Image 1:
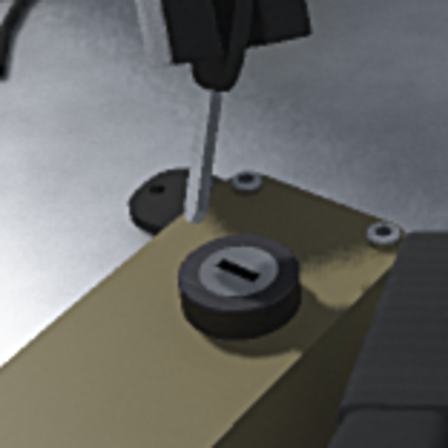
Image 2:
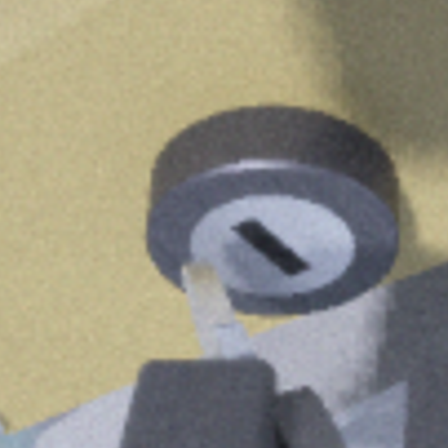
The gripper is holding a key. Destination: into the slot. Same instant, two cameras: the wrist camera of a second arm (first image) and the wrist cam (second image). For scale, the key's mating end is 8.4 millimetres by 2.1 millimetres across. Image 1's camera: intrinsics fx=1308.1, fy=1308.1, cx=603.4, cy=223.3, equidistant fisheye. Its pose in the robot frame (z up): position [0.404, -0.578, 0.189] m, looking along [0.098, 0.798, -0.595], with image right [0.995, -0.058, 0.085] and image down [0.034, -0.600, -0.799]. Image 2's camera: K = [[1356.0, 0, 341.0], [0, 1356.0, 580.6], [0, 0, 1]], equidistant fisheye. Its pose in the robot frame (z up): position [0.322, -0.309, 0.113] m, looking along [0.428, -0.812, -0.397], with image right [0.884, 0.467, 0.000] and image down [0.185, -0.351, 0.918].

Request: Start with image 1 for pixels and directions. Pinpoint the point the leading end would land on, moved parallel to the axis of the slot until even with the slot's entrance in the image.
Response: [197, 256]
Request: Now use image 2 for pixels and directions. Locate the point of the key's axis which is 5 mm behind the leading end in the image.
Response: [210, 308]
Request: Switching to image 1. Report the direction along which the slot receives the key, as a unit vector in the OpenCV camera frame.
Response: [-0.09, 0.80, 0.60]
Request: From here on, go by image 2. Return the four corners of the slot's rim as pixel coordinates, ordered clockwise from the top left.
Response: [229, 227], [253, 216], [313, 267], [289, 277]
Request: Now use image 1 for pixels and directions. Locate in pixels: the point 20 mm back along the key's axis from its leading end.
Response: [207, 112]
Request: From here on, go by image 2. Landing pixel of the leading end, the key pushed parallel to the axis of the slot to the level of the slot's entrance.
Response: [201, 197]
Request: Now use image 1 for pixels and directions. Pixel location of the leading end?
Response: [192, 221]
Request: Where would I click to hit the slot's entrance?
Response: [238, 270]
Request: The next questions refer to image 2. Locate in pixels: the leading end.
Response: [195, 274]
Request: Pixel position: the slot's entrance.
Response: [272, 247]
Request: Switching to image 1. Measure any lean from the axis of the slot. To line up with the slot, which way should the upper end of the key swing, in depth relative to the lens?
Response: Toward the lens
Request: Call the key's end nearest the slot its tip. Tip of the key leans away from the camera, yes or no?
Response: No
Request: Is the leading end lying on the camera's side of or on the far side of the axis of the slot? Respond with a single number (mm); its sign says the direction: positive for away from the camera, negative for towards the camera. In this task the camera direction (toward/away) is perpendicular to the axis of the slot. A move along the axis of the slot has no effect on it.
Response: 5.6
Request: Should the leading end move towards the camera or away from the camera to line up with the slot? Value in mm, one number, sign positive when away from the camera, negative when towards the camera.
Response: -5.6
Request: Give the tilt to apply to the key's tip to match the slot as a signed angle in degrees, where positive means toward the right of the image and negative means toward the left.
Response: +13.5°
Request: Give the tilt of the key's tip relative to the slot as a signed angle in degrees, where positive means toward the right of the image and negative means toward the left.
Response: -13.5°
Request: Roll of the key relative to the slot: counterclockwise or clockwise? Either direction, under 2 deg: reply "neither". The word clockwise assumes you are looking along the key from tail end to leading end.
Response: clockwise
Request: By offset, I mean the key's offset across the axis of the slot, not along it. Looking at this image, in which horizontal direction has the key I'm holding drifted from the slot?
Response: To the left.
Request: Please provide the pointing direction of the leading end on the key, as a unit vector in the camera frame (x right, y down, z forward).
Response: [-0.19, 0.96, 0.19]
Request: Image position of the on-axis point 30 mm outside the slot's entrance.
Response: [224, 131]
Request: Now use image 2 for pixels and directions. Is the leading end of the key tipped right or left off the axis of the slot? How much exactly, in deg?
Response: 16.3 deg left
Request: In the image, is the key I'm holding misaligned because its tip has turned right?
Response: No
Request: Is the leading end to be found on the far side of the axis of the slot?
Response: no
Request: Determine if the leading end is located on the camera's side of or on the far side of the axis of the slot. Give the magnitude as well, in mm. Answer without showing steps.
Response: 6.5 mm to the camera's side
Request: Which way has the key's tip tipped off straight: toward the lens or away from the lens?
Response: Away from the lens, by 20.4°.
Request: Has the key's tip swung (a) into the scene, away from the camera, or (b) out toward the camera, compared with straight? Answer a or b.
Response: a
